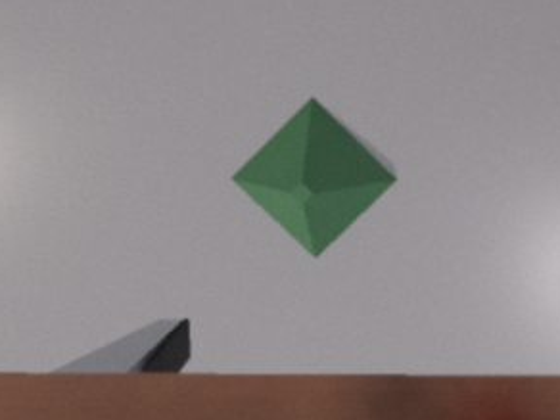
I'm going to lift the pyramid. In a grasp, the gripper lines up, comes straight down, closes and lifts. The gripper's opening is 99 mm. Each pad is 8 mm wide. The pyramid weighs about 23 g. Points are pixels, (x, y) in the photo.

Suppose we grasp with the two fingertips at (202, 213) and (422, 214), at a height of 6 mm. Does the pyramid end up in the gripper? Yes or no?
No
